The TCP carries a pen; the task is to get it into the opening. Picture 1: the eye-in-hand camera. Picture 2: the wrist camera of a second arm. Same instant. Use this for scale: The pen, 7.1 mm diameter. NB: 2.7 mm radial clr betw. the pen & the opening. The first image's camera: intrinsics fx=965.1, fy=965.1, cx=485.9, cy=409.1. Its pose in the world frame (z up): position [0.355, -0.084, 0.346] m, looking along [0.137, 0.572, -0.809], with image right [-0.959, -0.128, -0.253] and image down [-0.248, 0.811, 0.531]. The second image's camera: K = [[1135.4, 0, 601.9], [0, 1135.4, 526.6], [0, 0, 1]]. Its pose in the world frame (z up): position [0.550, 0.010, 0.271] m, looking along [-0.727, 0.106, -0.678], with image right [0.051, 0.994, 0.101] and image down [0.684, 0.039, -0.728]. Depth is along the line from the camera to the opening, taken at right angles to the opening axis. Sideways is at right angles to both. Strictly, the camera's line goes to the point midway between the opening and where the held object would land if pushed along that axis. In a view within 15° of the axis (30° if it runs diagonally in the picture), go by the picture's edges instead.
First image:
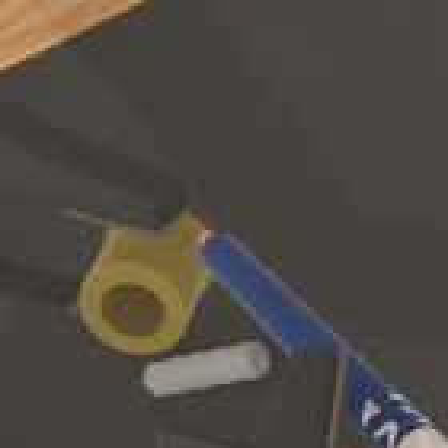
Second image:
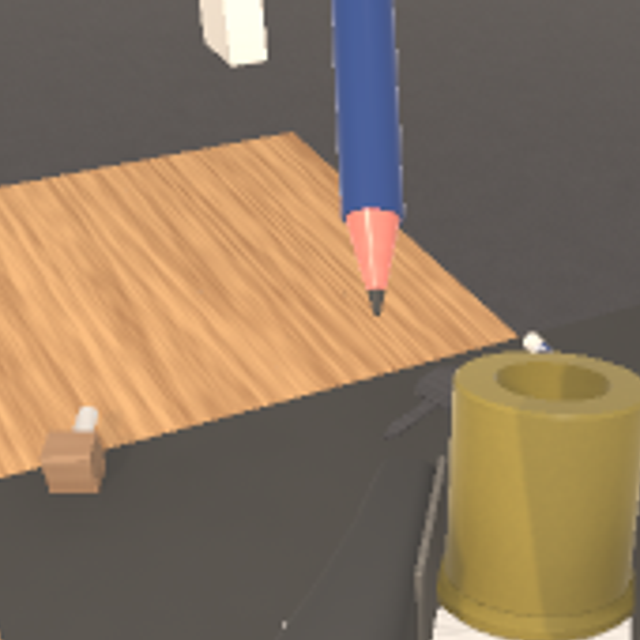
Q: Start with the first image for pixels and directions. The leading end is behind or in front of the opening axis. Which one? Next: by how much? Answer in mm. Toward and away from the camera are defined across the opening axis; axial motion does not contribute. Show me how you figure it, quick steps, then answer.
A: The first image: leading end at [199, 230], opening at [133, 310]
The second image: leading end at [377, 315], opening at [553, 380]
Let g be the gap along the axis, d the offset away from the first image's camera, and s the offset to the right in the first image
s ≈ 4.5 mm
In the first image it looks -18.4 mm out along the axis: 0.57 g + 0.82 d - 0.02 s = -18.4
In the second image it looks 5.6 mm out along the axis: 0.95 g - 0.11 d + 0.3 s = 5.6
Solving: g = 1.7 mm, d = -23.5 mm
Answer: in front, 23.5 mm
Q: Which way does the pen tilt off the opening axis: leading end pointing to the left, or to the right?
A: left
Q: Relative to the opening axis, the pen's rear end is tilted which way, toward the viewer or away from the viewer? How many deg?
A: toward, 19°
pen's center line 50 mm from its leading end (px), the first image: [312, 344]
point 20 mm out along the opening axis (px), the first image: [104, 367]
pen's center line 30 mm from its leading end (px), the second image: [365, 58]
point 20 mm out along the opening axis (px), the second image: [568, 184]
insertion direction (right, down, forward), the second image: [-0.09, 0.90, 0.43]
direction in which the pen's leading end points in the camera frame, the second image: [0.06, 1.00, -0.07]
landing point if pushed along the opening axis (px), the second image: [377, 330]
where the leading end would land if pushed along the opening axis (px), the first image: [200, 226]
